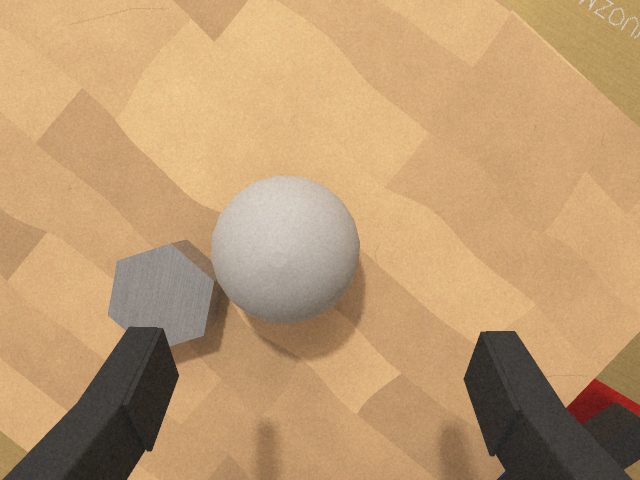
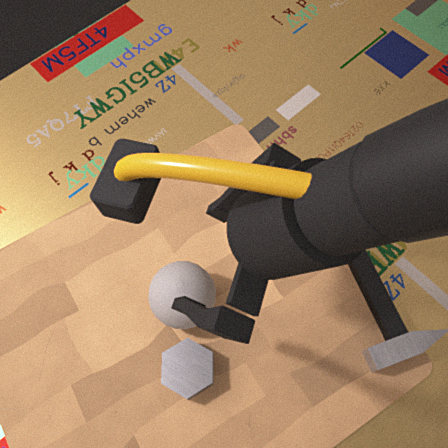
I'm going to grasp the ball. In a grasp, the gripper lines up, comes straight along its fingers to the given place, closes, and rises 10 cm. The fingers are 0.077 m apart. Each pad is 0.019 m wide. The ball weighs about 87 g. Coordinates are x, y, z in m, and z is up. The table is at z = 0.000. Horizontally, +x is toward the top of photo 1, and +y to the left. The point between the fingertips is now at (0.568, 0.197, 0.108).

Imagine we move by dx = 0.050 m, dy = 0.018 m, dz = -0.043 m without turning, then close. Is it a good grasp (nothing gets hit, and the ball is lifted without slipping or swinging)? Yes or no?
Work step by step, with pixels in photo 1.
Open fingertips: (166, 170) and (380, 172)
Their height above the table: 0.064 m
Way in: clear.
Between the pads: nothing. They close 0.003 m to the side of it.
Answer: No
